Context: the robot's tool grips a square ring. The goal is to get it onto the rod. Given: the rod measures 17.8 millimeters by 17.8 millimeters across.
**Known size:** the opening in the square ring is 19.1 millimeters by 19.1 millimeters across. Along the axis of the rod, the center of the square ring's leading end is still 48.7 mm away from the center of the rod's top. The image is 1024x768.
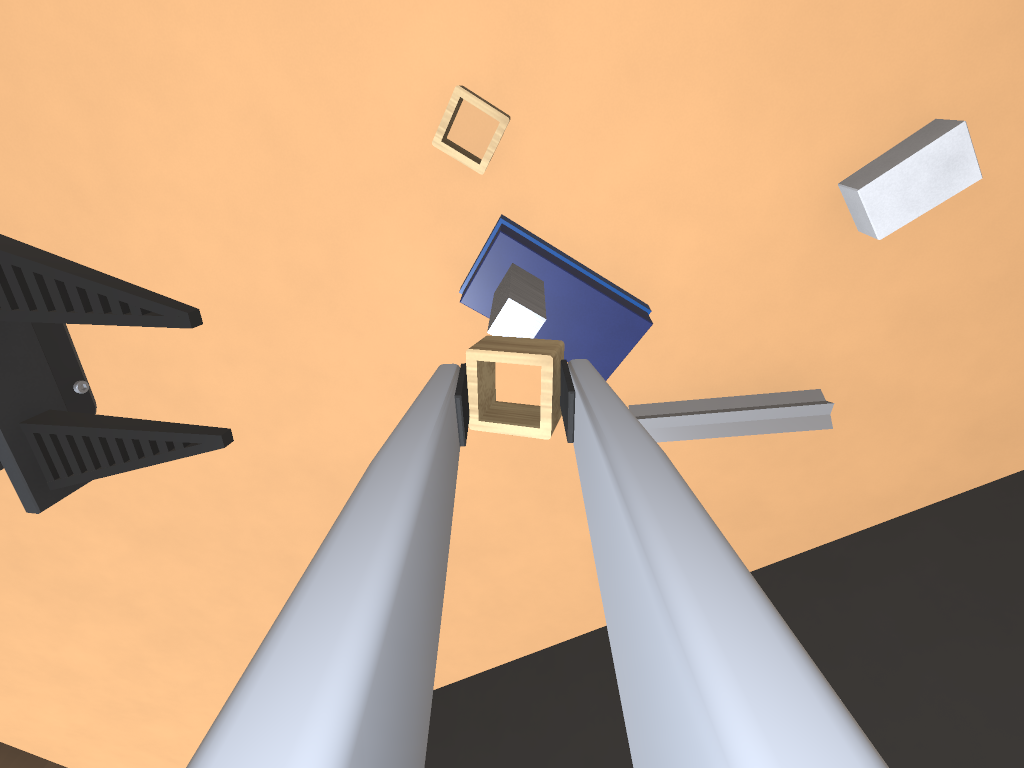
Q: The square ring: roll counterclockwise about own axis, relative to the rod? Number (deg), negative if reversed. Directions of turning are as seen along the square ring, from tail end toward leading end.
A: 33

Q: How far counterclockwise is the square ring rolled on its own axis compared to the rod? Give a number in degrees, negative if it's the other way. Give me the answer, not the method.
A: 33

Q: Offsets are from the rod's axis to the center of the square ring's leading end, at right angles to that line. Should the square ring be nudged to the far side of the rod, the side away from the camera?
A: Yes

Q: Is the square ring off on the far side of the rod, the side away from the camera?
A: No

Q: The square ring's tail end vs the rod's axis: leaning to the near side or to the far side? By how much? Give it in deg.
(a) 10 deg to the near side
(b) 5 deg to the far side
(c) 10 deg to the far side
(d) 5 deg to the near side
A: a

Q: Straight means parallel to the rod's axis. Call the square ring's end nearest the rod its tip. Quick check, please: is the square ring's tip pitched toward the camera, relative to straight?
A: No

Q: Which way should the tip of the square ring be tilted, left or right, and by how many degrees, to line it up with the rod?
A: Left, 15 degrees

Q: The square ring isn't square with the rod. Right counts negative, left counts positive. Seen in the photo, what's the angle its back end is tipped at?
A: 15°

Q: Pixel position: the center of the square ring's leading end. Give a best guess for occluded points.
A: (523, 376)

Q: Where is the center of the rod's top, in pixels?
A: (516, 326)

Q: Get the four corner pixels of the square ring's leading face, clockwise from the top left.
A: (484, 334), (564, 340), (561, 417), (486, 409)

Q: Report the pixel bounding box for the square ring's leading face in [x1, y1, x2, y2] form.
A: [484, 334, 564, 417]

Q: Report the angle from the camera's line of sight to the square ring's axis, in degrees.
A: 24 deg

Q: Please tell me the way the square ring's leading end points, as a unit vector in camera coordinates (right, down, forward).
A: [0.29, -0.34, 0.89]

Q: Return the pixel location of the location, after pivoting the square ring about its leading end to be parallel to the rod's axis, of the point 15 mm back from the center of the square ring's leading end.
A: (523, 402)

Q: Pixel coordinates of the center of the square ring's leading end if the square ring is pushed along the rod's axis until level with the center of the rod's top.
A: (525, 315)
